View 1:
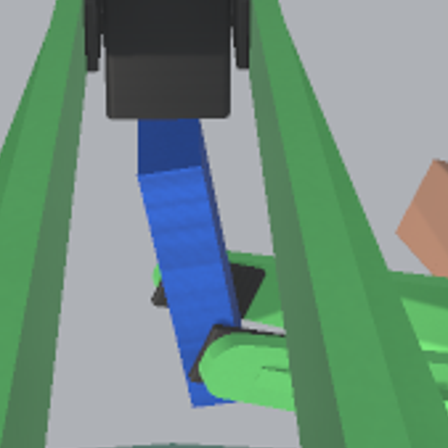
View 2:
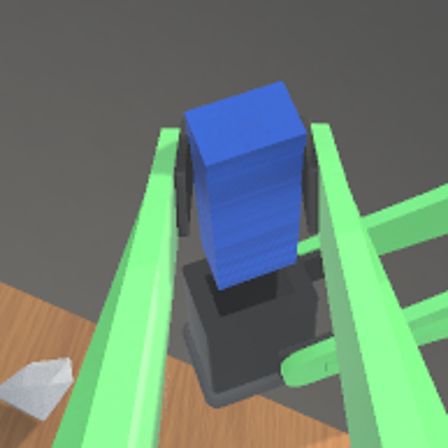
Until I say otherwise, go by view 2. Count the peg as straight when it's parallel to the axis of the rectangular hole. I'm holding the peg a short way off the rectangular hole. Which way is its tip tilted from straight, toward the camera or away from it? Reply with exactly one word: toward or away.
away

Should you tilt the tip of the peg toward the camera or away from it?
toward

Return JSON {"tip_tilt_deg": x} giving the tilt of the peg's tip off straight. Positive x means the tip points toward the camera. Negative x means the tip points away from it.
{"tip_tilt_deg": -10}

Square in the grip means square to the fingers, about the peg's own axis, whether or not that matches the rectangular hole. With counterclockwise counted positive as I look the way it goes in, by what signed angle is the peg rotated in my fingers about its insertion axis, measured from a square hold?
19°

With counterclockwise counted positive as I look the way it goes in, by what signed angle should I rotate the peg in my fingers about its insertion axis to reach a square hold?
-19°
